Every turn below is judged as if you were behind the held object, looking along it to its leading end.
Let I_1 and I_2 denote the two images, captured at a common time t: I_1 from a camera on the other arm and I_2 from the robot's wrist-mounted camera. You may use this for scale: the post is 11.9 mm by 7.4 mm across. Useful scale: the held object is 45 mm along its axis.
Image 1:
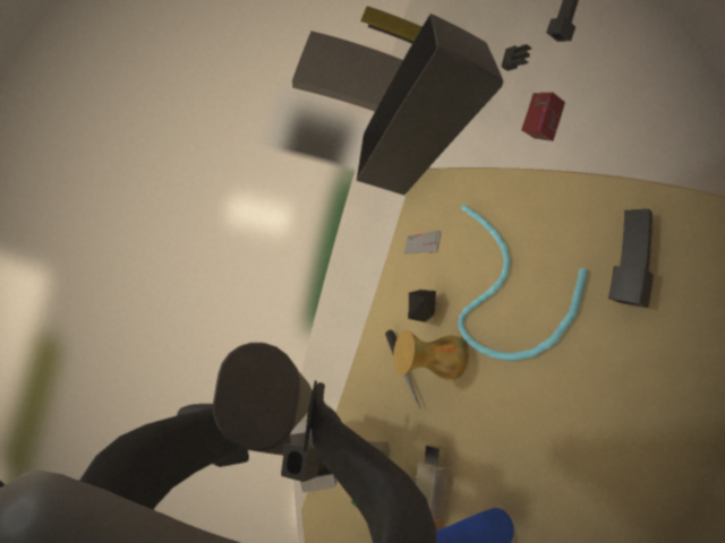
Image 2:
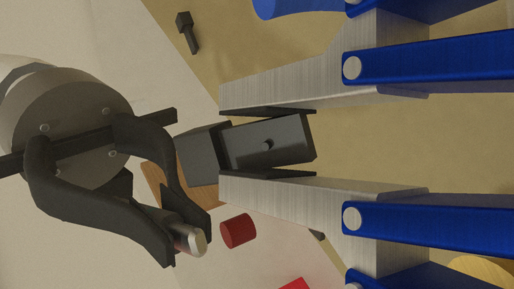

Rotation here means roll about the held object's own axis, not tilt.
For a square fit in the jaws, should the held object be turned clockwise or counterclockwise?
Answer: clockwise
